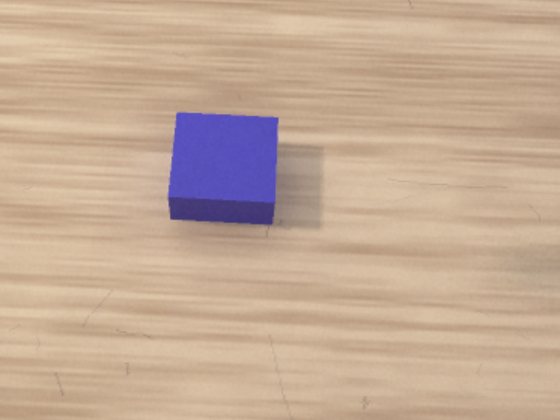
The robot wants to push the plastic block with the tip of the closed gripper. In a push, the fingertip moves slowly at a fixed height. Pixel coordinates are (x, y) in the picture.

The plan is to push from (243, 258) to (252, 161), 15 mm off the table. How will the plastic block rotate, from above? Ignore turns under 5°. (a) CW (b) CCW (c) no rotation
b
